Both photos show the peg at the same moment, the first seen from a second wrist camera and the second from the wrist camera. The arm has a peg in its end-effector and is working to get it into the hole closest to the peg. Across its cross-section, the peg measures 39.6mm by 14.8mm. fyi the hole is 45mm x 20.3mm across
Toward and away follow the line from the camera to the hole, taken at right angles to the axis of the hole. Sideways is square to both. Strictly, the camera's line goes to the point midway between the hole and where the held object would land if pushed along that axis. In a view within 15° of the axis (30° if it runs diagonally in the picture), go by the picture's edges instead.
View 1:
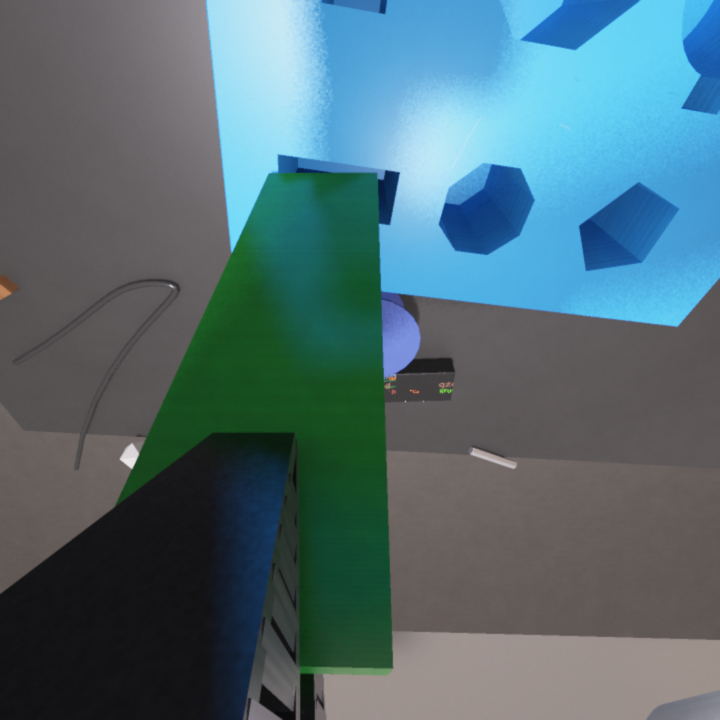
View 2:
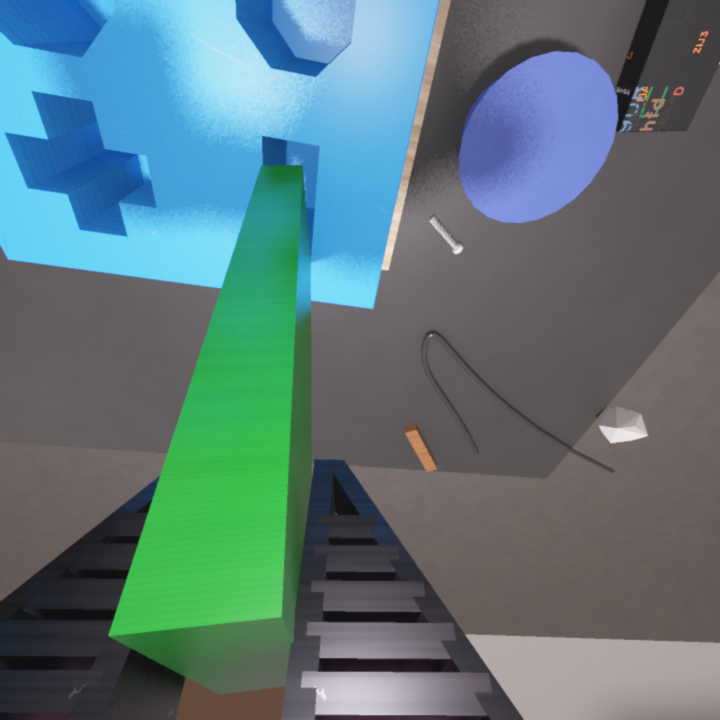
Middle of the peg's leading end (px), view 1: (324, 193)
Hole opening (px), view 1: (337, 191)
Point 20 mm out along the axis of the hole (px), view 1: (334, 211)
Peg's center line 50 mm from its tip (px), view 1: (310, 269)
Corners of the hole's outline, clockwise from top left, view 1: (277, 154), (400, 172), (390, 225), (278, 210)
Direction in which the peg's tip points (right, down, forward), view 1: [0.02, -0.74, 0.68]
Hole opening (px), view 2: (289, 205)
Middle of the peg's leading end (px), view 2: (288, 219)
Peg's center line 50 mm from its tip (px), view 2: (281, 287)
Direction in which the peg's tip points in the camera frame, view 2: [-0.10, -0.68, 0.73]
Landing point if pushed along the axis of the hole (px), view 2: (289, 217)
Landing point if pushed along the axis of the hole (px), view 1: (325, 190)
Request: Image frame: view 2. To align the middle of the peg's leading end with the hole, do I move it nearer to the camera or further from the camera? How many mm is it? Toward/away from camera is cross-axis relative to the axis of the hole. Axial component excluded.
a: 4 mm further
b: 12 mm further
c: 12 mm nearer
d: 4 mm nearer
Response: d
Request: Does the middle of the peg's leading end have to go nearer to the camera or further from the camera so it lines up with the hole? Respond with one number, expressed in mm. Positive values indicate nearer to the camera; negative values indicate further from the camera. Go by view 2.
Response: 4
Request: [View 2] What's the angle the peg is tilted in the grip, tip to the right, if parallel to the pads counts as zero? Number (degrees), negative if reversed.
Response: -6
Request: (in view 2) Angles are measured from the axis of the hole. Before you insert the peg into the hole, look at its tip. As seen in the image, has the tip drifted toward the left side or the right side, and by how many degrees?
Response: The left side, 6 degrees
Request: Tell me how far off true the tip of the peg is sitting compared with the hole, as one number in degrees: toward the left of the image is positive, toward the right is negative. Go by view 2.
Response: 6°
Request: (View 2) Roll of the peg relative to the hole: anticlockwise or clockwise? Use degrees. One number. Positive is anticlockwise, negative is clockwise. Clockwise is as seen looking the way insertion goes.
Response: 8
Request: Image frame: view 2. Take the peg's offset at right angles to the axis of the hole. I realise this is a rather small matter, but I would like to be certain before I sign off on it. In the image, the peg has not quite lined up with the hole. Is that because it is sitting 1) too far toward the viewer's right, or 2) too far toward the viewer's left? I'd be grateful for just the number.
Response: 1
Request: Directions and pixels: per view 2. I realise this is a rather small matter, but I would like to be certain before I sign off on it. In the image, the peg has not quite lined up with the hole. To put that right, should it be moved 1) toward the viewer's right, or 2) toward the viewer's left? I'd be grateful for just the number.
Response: 2
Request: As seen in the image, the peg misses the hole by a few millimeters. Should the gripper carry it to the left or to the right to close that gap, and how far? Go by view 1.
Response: To the right, 5 mm
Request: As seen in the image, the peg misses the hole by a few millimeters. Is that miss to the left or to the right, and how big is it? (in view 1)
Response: To the left, 5 mm
